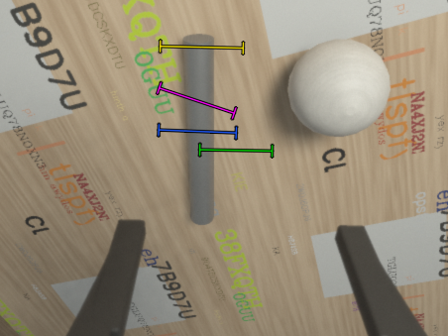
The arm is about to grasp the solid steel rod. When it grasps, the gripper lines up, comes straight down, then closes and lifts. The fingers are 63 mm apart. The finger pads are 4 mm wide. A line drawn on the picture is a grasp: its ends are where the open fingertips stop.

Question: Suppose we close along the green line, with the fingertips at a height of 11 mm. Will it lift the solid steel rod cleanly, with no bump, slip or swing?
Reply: No.
